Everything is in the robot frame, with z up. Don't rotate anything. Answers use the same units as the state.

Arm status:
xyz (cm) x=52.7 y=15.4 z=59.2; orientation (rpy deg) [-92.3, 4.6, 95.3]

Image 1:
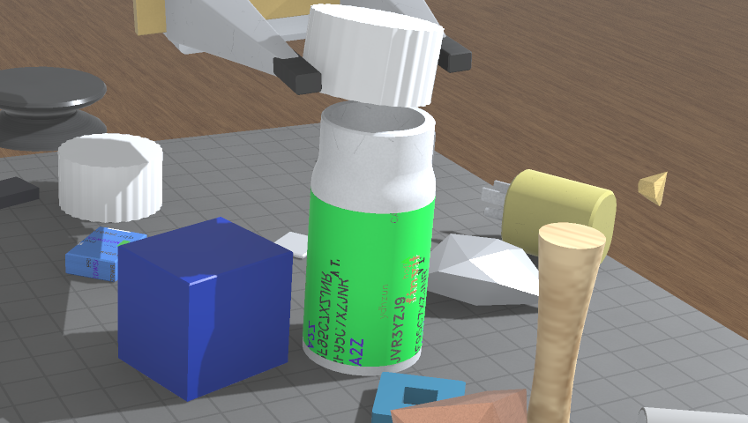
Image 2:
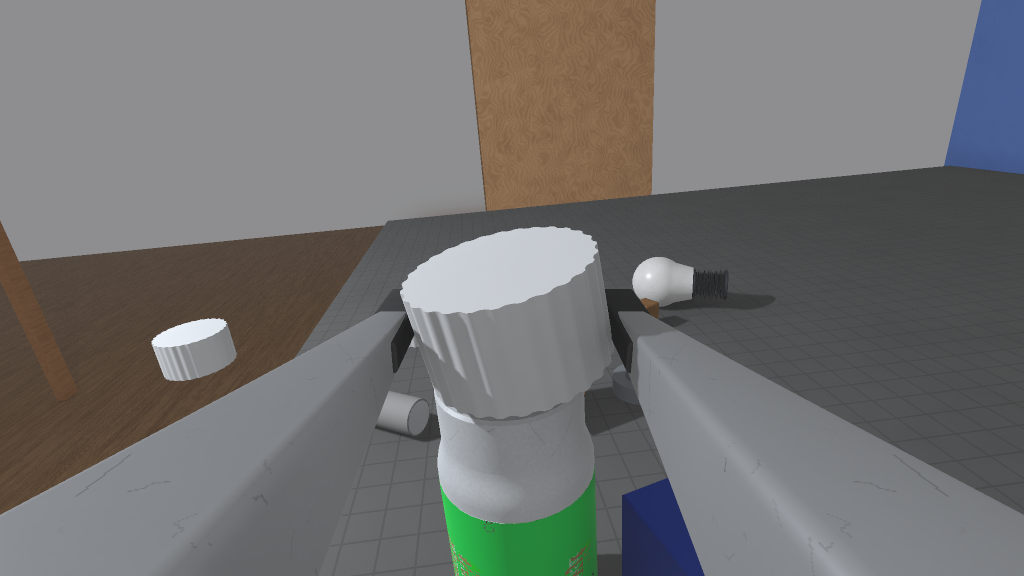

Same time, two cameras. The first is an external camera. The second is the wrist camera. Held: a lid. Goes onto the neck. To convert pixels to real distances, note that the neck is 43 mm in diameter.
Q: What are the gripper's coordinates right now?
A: x=52.7 y=15.4 z=59.2

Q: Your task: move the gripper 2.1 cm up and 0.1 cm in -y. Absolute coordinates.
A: x=52.7 y=15.3 z=61.3
